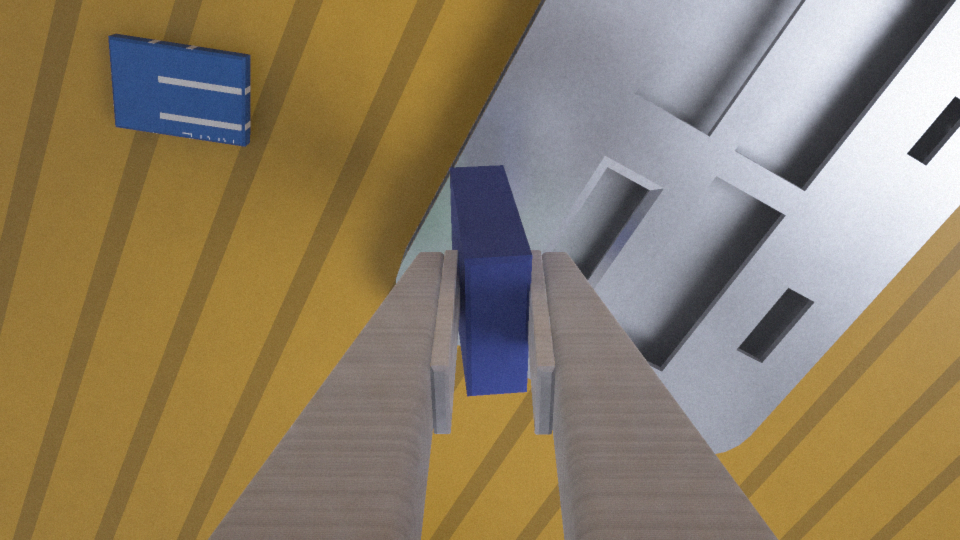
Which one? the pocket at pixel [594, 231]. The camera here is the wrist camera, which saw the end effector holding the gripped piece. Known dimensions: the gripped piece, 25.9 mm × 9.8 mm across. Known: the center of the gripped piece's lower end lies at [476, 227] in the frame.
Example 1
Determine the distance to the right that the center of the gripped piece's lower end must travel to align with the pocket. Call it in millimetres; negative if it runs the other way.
24
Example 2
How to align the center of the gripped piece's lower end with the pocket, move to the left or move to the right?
right
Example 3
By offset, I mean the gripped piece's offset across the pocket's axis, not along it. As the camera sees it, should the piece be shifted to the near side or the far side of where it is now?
the far side
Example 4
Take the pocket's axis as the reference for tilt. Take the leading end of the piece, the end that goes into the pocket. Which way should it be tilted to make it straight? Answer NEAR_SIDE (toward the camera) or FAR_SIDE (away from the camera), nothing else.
FAR_SIDE
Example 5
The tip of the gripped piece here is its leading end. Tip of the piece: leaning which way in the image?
Left
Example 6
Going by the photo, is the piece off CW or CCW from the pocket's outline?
It's off 28.7° CCW.
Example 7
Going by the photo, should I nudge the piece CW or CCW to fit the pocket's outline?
Nudge it 28.7° CW.
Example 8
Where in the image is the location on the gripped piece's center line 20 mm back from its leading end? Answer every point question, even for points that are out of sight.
[488, 284]
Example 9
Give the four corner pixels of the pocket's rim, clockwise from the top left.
[608, 168], [650, 191], [582, 290], [542, 269]
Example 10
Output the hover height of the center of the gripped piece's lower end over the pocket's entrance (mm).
16
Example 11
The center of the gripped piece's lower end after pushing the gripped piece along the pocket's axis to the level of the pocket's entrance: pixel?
[479, 197]
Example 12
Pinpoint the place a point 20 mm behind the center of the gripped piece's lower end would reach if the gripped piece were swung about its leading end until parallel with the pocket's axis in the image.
[472, 274]
